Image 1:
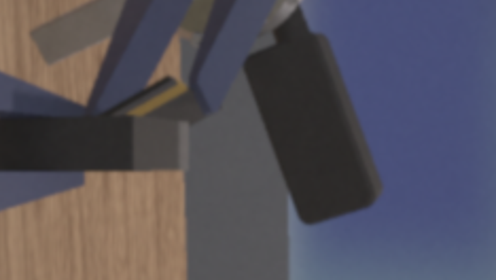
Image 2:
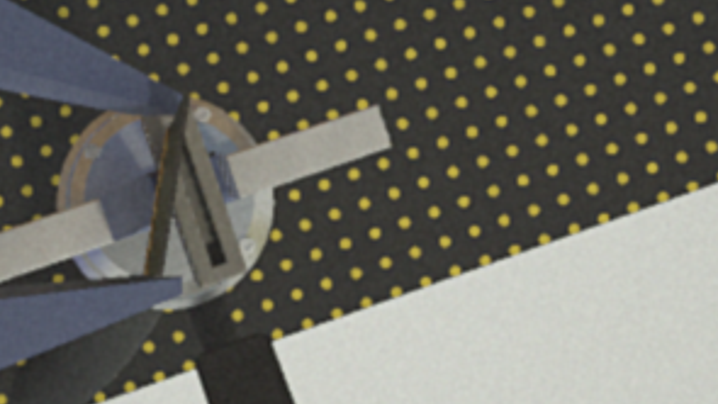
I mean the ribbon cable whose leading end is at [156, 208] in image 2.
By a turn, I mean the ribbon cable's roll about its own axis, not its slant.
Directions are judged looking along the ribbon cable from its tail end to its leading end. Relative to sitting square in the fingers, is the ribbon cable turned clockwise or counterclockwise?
clockwise
